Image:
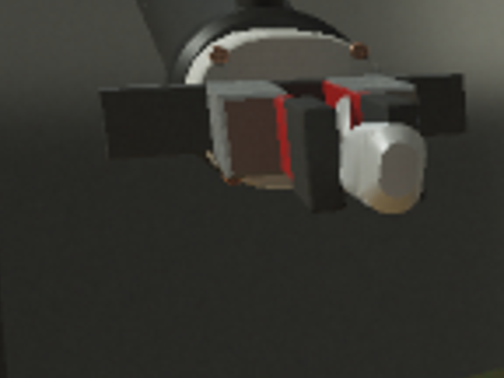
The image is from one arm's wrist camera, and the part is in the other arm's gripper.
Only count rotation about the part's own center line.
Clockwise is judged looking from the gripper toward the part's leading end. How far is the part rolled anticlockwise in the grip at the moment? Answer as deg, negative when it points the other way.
13
